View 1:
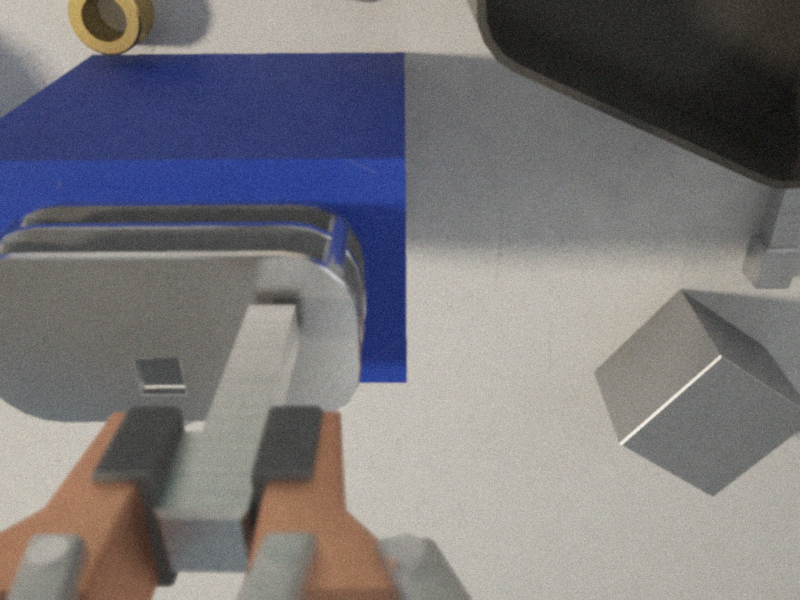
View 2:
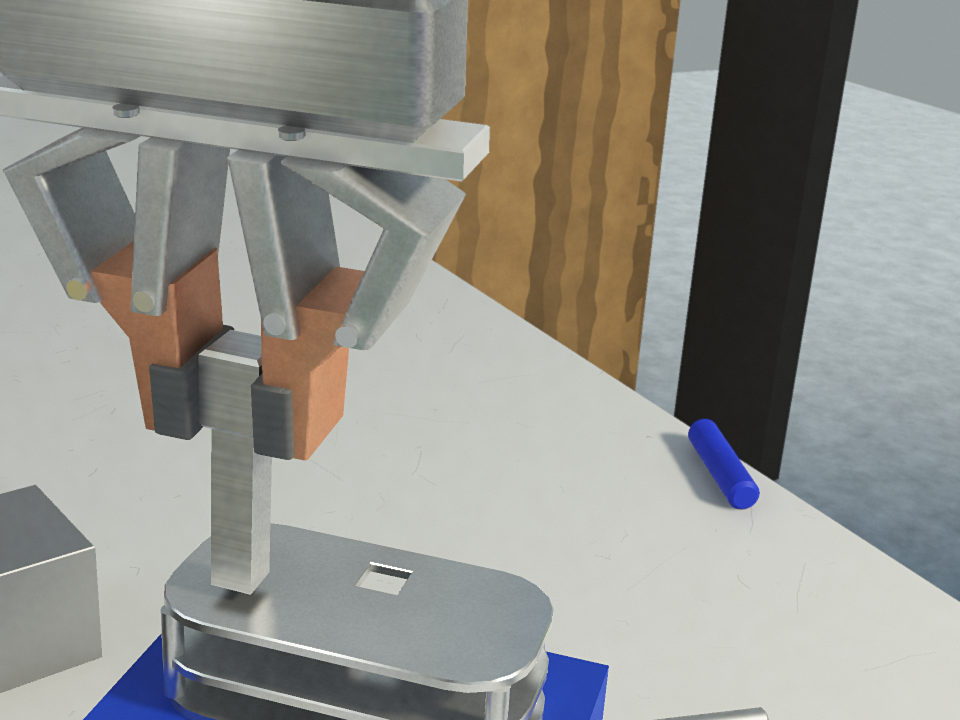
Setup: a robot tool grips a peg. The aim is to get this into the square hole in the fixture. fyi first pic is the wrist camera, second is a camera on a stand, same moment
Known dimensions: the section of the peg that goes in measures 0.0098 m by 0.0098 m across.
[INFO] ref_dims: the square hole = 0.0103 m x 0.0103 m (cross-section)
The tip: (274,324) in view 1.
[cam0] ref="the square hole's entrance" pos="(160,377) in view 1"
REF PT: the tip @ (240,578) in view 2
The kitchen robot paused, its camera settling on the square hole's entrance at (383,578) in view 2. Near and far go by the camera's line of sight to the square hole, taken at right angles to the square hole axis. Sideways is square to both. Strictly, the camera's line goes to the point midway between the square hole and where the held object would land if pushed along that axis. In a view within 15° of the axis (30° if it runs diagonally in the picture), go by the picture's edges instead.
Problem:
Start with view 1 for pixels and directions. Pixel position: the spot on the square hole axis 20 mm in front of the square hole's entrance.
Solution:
(132,437)
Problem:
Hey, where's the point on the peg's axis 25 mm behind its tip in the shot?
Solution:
(251,399)
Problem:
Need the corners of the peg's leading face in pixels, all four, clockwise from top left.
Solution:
(249,304), (295,305), (299,342), (254,342)
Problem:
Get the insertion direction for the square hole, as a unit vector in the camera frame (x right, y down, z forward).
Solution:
[0.00, -0.53, 0.85]
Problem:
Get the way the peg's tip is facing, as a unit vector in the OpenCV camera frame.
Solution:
[0.02, -0.53, 0.85]
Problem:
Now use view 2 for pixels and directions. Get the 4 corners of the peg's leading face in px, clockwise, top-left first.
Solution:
(230,562), (269,572), (250,594), (210,584)
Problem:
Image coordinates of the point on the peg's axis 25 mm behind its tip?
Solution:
(241,482)
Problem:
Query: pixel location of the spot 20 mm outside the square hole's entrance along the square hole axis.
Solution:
(386,503)
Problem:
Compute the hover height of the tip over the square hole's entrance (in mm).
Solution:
3 mm
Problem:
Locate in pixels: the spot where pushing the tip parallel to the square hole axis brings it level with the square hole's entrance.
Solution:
(240,589)
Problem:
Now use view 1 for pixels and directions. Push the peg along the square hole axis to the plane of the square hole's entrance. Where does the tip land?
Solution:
(276,316)
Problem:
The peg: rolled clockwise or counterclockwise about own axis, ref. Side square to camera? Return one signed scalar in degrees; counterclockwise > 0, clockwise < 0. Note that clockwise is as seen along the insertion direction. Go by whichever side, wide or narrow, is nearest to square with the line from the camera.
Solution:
20
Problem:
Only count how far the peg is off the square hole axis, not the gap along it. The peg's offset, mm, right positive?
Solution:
19 mm
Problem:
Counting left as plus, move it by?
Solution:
19 mm
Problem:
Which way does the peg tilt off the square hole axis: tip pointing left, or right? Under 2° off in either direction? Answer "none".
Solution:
none
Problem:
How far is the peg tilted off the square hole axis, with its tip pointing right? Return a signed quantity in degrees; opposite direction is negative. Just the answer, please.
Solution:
1
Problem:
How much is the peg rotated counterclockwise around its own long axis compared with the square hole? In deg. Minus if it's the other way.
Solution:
0
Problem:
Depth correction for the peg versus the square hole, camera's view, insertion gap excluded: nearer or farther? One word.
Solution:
farther
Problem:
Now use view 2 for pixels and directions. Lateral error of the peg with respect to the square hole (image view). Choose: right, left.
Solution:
Left
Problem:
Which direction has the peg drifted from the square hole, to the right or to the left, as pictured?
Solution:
It has drifted to the left.
